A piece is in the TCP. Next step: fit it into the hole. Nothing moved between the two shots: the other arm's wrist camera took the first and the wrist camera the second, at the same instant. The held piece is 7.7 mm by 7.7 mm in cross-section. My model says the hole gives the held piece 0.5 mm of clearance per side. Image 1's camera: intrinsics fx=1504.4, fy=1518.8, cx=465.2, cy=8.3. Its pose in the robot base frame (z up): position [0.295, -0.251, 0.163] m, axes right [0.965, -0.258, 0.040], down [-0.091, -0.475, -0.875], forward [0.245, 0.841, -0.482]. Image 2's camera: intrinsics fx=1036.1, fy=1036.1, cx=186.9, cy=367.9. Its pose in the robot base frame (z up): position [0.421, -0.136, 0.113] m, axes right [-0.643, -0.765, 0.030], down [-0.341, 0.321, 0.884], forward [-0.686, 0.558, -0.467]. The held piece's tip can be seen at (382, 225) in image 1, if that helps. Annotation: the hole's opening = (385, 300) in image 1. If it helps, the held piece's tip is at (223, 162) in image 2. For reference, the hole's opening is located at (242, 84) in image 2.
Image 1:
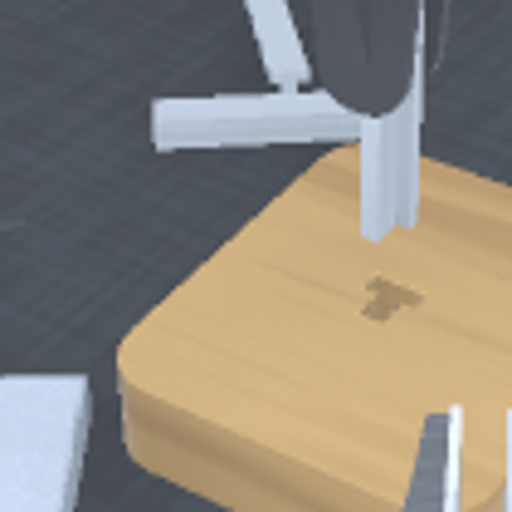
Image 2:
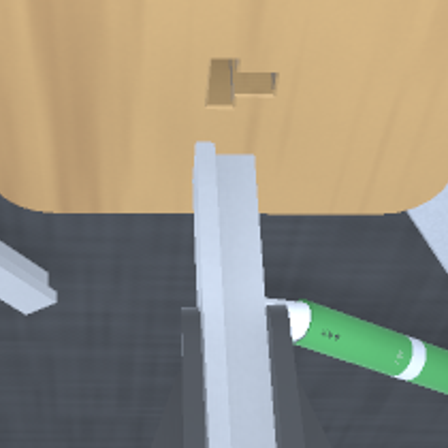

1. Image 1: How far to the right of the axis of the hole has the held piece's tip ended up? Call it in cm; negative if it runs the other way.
-0.07
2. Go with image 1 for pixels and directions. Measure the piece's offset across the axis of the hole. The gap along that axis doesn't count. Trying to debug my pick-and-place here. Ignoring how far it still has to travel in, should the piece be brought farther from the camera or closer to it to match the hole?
Closer
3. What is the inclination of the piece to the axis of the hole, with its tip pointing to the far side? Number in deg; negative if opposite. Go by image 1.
0
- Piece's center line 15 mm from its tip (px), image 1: (383, 141)
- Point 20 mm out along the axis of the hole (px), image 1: (387, 190)
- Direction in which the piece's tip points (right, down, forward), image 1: [-0.04, 0.88, 0.48]
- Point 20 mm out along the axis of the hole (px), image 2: (250, 206)
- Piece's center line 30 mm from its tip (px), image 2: (235, 365)
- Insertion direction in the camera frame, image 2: [-0.03, -0.88, 0.47]
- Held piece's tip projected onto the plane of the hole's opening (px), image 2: (219, 97)
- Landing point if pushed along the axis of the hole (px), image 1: (381, 284)
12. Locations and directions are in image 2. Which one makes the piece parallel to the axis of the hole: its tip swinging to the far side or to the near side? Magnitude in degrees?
0 degrees
